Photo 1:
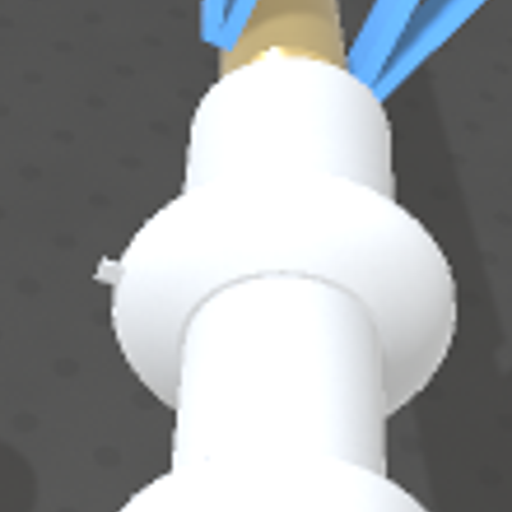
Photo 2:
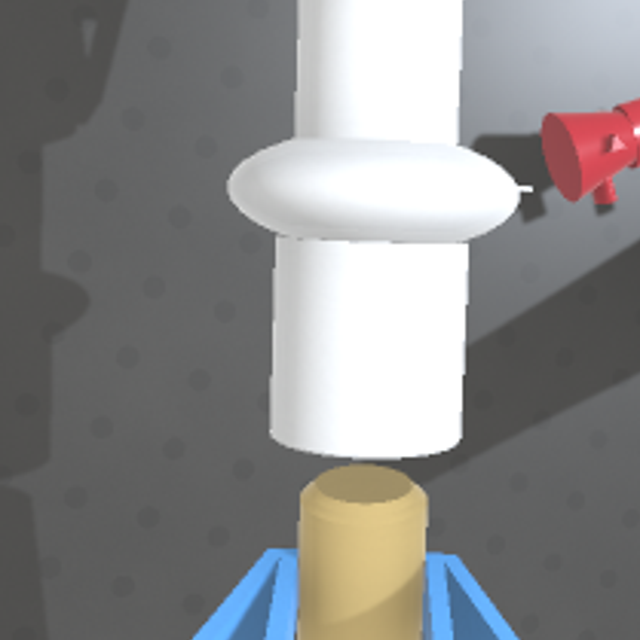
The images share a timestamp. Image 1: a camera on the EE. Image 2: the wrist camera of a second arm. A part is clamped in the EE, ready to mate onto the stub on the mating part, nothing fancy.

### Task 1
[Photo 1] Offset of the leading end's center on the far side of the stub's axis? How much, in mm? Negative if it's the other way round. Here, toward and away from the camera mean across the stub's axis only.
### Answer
0.0
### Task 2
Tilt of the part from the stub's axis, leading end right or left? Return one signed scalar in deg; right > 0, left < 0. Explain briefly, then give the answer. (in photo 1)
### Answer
Leading end at (291, 139)
50 mm back along its center line: (279, 462)
If it were straight, that would be at (316, 410)
The difference has a component of 42.6 px left
At about 11.17 px/mm, that's 42.6 / 11.17 = 3.8 mm
Its rear end leans asin(3.8 / 50) = 4° that way, so its leading end points right
Answer: +4
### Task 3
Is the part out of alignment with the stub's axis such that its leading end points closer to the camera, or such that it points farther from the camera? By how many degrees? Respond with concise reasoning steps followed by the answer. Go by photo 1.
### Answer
If it were straight, the part would be seen about 29° from end-on
It's seen about 36° from end-on
Its rear end leans 36 - 29 = 7° farther from the camera, so its leading end points closer to the camera
Answer: Closer, 7°
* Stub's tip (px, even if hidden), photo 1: (288, 114)
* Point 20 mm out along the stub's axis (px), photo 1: (296, 200)
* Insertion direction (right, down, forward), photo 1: [-0.08, -0.49, 0.87]
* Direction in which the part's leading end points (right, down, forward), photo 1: [-0.01, -0.59, 0.80]
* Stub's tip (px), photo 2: (364, 483)
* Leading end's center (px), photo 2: (365, 436)
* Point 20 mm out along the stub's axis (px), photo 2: (368, 326)
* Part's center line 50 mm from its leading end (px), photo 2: (380, 20)
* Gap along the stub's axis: 6.2 mm
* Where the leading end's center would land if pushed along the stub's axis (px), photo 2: (364, 483)
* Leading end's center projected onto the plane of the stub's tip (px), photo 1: (288, 114)
